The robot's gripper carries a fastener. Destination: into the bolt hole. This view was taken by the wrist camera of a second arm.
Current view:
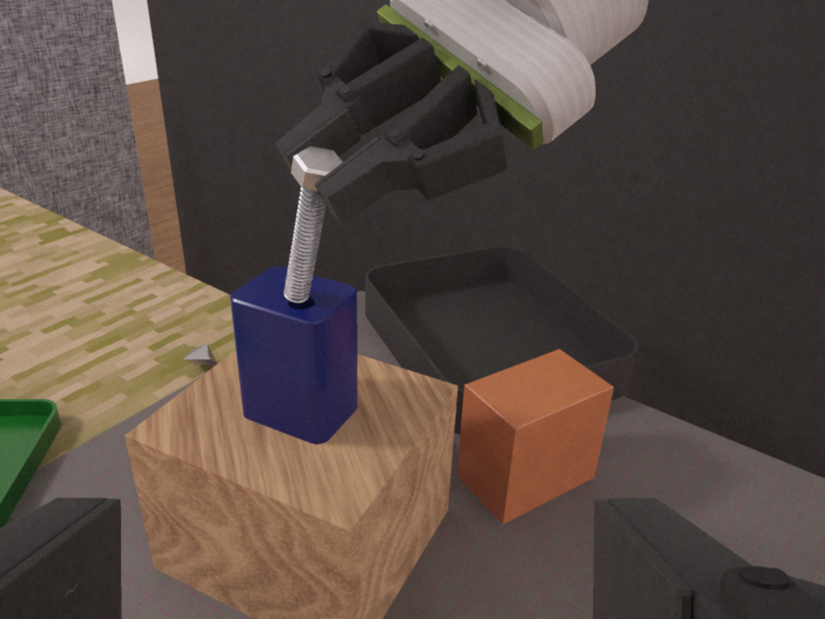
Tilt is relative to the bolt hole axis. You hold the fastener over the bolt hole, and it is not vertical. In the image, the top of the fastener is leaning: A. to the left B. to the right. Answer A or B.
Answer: B
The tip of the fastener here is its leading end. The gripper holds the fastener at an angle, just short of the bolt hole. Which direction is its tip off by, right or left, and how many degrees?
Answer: Left, 10 degrees
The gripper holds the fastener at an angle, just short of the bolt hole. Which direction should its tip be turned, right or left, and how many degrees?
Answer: Right, 10 degrees
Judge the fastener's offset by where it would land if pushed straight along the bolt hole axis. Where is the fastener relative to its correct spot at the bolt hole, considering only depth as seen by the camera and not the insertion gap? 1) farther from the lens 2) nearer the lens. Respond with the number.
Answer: 1
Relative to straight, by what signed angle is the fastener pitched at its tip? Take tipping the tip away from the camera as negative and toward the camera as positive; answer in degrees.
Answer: -15°
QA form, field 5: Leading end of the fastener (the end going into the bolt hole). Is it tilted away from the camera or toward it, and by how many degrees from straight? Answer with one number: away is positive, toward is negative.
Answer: 15°
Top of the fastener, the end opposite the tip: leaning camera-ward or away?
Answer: Camera-ward
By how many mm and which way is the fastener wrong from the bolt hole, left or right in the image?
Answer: 2.2 mm left
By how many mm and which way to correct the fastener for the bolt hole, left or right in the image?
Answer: 2.2 mm right
